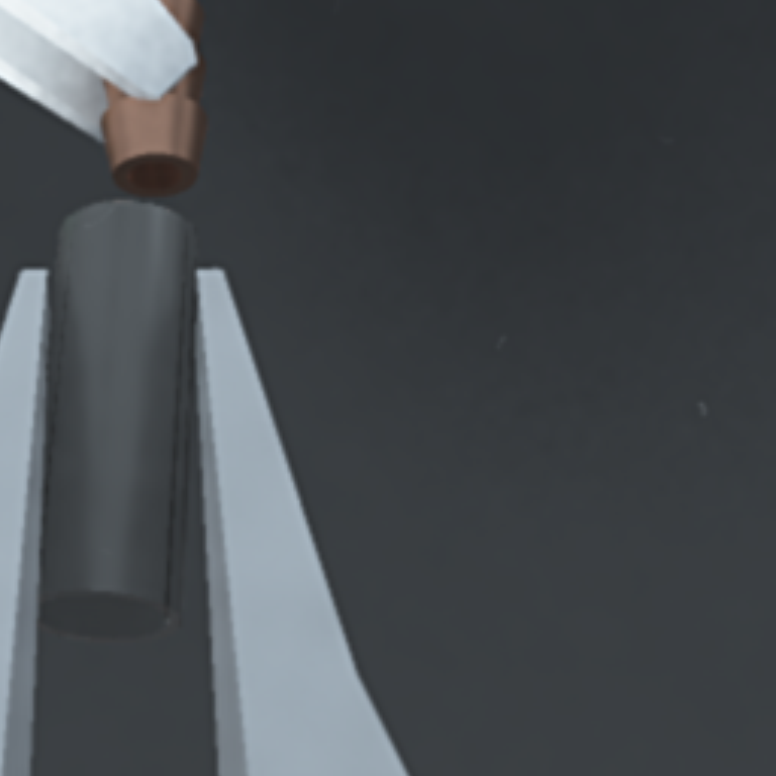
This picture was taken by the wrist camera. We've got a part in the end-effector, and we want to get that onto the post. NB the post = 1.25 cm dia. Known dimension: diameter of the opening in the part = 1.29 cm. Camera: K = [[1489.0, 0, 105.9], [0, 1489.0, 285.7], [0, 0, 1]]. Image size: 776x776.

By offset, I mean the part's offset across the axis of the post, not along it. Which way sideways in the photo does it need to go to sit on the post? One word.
right
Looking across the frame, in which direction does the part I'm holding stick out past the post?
To the left.
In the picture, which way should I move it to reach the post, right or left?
right
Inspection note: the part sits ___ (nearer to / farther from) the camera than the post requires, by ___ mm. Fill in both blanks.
Nearer to, 1 mm
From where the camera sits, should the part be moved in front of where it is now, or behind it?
behind
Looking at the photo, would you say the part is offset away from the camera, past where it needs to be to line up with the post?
No
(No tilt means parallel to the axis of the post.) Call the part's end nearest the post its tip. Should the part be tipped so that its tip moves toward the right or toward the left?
Its tip should move toward the left.
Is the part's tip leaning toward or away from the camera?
It's leaning away from the camera.
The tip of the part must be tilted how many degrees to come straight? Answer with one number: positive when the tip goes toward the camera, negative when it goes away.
+4°
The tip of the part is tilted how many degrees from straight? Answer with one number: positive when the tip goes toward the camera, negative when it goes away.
-4°
